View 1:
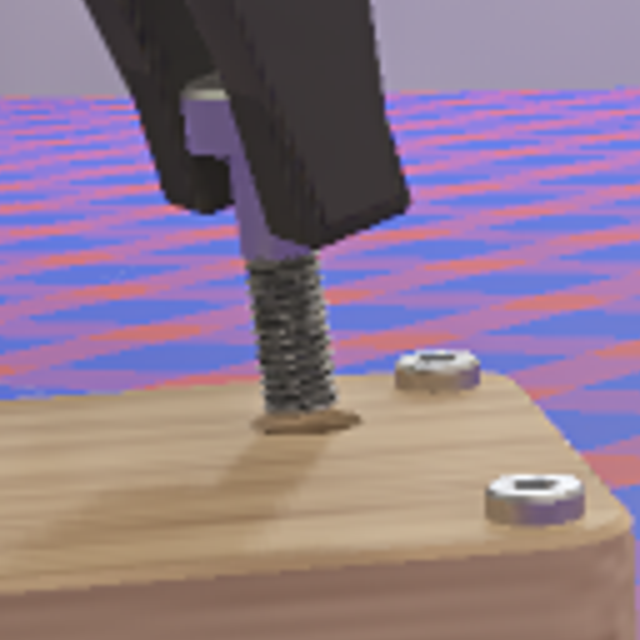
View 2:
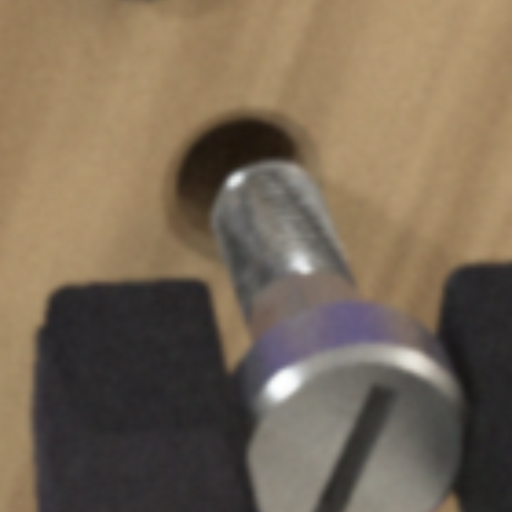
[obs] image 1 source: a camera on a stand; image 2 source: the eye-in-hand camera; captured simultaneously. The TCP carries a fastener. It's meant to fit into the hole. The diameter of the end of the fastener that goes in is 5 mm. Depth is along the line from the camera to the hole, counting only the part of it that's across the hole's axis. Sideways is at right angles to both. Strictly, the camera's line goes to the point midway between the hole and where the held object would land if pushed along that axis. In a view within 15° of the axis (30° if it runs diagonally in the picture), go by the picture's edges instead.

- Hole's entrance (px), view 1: (305, 422)
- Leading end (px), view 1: (301, 406)
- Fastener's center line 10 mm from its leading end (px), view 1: (280, 250)
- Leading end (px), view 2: (267, 210)
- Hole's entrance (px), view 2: (242, 186)
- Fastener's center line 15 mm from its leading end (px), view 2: (327, 381)
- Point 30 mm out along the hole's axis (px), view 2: (381, 489)
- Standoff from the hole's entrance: 1.3 mm
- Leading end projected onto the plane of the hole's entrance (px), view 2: (261, 199)
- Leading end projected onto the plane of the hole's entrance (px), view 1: (302, 426)
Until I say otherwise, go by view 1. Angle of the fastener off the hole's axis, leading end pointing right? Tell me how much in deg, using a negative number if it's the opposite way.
+4.8
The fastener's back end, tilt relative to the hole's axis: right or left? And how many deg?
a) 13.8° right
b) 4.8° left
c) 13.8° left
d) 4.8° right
b
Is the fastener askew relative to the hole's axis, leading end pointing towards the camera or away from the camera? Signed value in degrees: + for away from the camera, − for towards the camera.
+1.7
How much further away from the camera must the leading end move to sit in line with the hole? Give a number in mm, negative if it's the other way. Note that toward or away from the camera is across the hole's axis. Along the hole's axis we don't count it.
+1.1
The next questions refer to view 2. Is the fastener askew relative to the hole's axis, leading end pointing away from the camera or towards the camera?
Towards
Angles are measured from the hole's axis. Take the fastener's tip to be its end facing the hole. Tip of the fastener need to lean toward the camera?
No
